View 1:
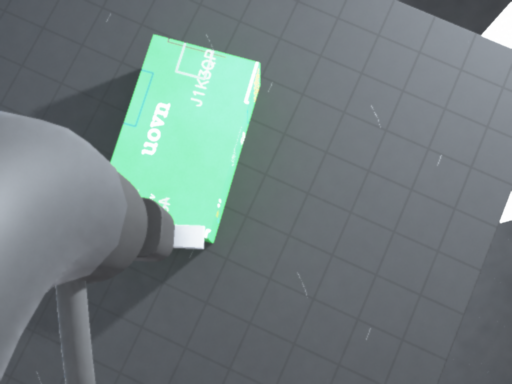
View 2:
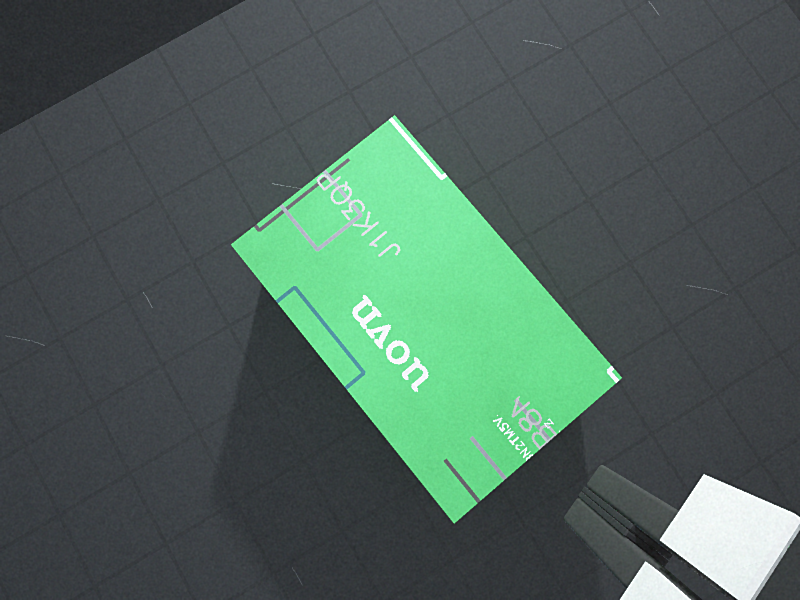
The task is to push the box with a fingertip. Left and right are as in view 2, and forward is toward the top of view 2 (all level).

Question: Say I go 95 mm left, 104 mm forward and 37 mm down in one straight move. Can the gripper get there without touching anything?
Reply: No
